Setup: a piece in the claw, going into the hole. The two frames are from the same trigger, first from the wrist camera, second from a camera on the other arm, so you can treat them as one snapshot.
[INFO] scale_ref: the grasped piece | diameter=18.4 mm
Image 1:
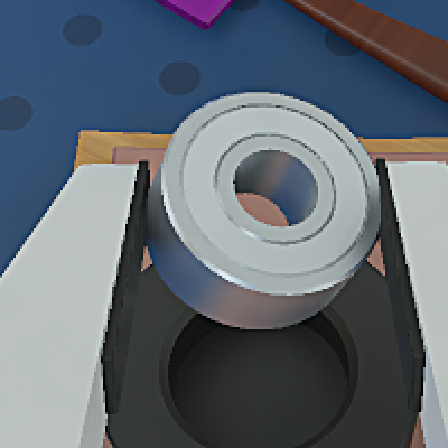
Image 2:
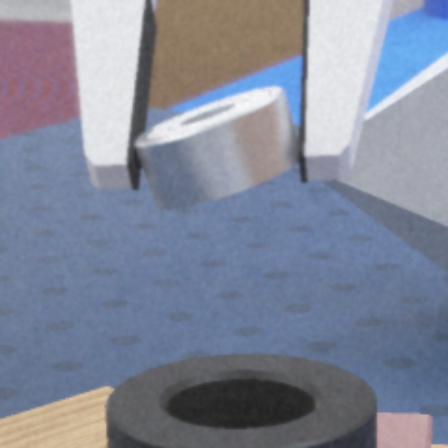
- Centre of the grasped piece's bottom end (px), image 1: (249, 229)
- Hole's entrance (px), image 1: (258, 367)
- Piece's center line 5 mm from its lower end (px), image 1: (265, 204)
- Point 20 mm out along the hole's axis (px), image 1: (249, 291)
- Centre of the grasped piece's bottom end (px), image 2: (229, 180)
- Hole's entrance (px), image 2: (240, 398)
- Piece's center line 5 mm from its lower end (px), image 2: (216, 139)
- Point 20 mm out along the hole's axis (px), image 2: (236, 243)
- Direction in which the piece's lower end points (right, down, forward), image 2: [0.34, 0.89, 0.32]
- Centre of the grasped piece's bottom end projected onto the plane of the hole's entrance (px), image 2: (235, 404)
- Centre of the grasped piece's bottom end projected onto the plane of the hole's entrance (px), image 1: (262, 348)
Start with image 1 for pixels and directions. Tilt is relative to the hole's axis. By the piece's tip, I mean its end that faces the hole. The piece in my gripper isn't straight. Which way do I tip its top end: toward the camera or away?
Away from the camera.
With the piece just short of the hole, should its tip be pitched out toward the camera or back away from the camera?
Out toward the camera
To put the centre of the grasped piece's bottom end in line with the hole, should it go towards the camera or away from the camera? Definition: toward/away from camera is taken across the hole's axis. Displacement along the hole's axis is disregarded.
Towards
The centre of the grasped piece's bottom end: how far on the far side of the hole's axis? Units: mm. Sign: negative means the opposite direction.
2
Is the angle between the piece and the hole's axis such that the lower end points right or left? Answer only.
Left
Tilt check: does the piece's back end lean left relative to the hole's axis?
No
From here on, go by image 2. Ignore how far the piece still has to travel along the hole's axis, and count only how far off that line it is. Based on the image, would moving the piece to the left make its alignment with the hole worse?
Yes
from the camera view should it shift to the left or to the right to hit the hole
to the right
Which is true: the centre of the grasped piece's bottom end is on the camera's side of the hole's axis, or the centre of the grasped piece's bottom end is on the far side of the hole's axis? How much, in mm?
Camera's side, 2 mm
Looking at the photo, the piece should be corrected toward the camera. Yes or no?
No
